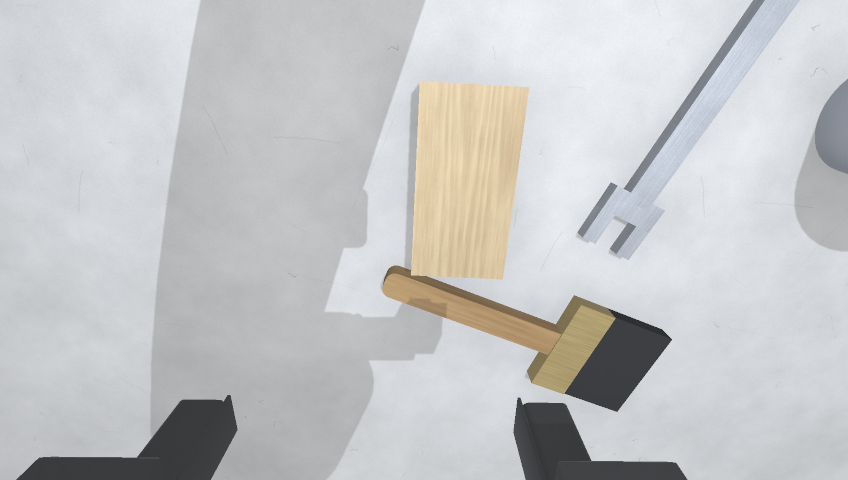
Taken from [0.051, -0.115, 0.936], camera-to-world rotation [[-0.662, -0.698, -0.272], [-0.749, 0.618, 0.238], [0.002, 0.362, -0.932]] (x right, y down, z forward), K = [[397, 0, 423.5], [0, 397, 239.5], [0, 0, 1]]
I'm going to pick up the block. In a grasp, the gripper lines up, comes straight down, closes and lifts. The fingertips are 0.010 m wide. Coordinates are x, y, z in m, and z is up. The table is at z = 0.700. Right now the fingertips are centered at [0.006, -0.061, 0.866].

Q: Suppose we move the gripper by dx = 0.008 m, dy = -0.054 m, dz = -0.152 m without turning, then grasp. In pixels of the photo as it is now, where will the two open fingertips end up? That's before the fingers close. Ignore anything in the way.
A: [409, 140] and [525, 142]

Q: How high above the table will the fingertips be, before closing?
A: 0.014 m

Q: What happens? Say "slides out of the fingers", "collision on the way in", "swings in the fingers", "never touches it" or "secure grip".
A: secure grip
